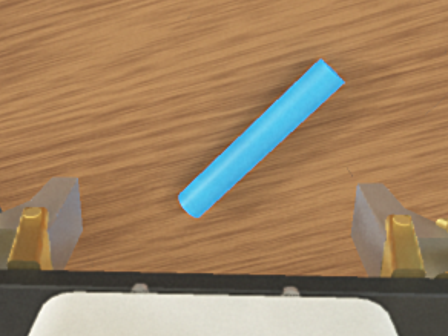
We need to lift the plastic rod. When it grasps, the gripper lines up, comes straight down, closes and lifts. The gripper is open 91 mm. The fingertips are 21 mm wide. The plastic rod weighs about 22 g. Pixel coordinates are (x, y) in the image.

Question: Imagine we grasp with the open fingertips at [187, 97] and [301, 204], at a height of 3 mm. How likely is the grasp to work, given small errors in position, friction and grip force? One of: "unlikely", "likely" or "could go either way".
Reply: likely
